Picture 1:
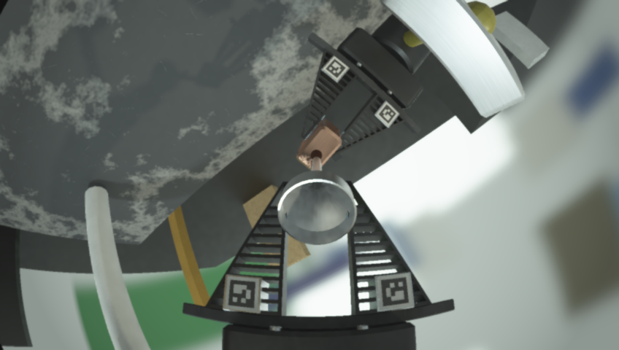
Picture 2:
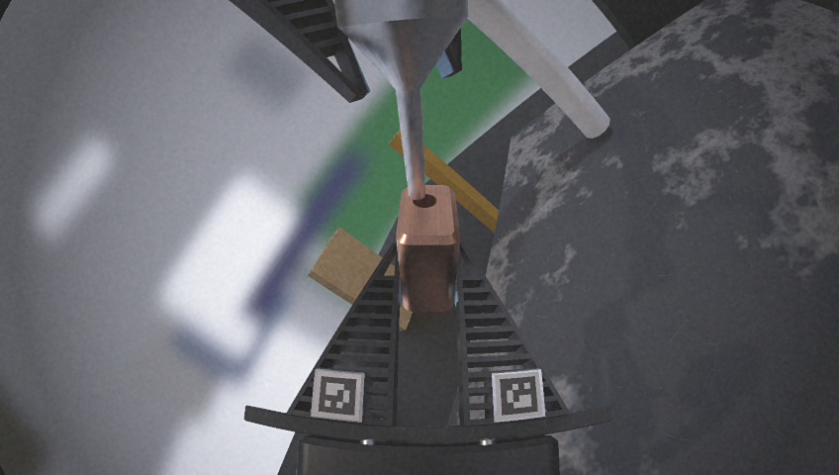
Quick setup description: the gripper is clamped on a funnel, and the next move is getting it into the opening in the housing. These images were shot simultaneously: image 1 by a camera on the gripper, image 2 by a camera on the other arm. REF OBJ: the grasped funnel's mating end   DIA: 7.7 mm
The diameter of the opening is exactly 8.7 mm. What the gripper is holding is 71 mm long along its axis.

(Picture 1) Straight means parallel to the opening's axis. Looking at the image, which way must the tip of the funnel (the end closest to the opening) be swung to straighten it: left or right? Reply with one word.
right
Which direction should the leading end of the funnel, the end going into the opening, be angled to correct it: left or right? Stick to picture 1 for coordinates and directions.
right
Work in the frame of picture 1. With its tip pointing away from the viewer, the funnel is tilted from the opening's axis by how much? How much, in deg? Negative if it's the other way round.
-0.3
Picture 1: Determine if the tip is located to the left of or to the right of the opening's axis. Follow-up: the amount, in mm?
0.7 mm right
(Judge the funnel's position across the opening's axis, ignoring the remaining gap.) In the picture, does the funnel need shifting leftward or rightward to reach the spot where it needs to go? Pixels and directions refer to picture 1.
It needs shifting leftward.
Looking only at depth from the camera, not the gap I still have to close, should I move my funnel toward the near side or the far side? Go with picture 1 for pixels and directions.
Toward the near side.
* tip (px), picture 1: (316, 160)
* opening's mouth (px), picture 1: (316, 155)
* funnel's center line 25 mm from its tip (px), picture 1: (316, 174)
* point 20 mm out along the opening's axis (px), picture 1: (314, 164)
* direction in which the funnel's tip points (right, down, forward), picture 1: [0.00, -0.42, 0.91]
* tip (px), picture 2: (417, 194)
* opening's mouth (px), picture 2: (424, 200)
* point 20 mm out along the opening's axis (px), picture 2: (424, 149)
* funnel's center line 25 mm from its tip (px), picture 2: (411, 131)
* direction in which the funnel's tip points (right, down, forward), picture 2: [0.05, 0.72, 0.70]
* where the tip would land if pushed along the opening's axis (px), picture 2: (417, 195)
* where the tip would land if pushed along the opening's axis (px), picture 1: (316, 160)
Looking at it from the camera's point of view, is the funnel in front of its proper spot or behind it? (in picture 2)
behind
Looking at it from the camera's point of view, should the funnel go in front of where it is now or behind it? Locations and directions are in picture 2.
front
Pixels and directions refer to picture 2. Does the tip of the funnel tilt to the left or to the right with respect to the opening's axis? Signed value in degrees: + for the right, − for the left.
2.8
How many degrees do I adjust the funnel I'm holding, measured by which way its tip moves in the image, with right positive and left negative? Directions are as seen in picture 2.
-2.8°
